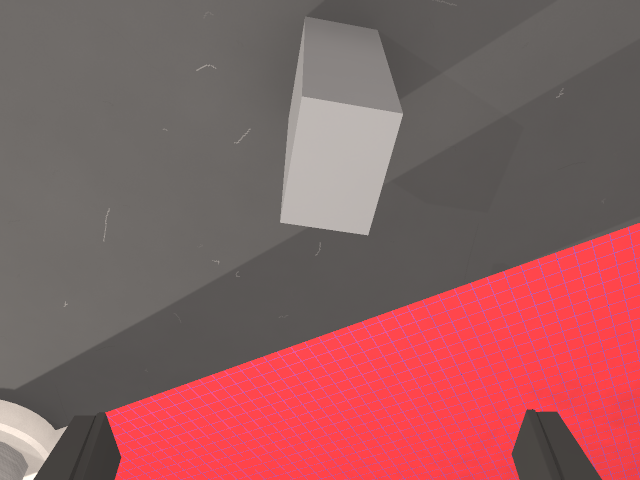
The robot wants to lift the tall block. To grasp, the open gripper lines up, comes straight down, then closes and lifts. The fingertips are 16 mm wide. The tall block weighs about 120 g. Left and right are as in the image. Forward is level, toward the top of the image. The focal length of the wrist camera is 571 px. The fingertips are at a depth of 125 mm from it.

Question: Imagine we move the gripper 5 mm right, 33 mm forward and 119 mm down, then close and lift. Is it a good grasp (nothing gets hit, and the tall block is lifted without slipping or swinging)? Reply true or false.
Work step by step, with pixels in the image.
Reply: Open fingertips: (203, 82) and (453, 82)
Their height above the table: 61 mm
Way in: clear.
The fingers overlap it by 28 mm from their tips.
Width at the pads: 32 mm
Once gripped, the pads press on it head-on.
Weight: about 120 g
Center of mass: (333, 116), 21 mm horizontally from the middle of where it's gripped
The pads can hold that.
Answer: true

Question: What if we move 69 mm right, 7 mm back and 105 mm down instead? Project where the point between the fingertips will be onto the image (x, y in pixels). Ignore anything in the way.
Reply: (500, 200)

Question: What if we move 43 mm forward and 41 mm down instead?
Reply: (315, 169)
